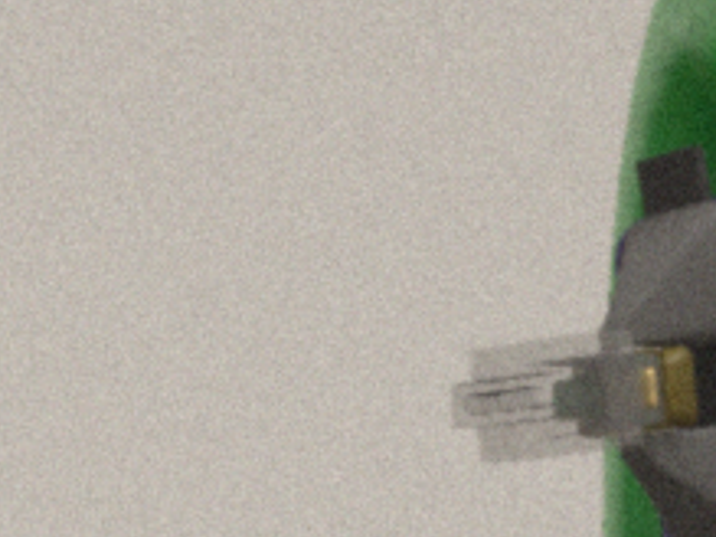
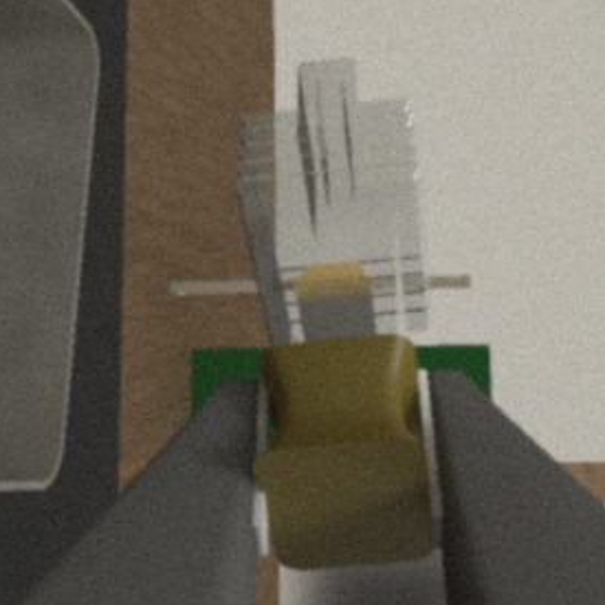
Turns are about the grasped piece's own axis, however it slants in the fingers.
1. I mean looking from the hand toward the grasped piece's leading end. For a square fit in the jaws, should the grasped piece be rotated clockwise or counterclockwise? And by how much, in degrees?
5° clockwise

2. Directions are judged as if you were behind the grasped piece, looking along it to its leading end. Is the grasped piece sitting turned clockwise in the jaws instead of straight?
No

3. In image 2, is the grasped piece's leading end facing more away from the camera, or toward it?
Away
